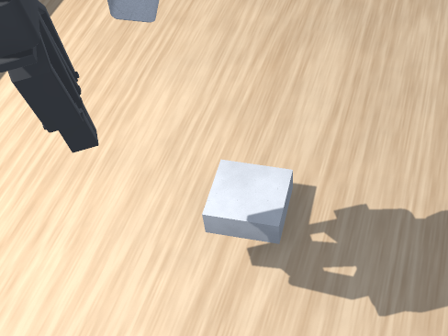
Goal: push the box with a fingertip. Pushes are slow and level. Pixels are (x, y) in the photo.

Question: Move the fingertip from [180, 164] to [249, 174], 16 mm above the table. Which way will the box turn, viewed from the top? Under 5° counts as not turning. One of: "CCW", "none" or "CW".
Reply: CW
